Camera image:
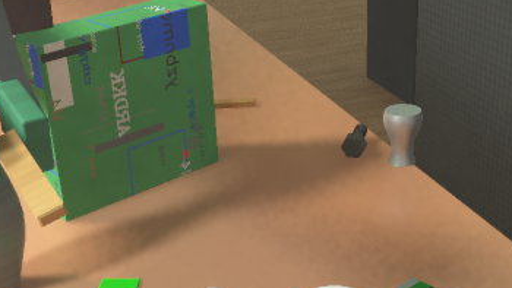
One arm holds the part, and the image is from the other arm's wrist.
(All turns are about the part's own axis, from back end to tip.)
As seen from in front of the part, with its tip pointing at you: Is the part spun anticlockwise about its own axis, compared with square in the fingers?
yes
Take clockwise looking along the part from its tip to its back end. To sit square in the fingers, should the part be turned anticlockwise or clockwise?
clockwise
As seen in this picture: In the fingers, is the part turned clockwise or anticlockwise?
anticlockwise
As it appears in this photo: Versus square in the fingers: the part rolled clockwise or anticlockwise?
anticlockwise
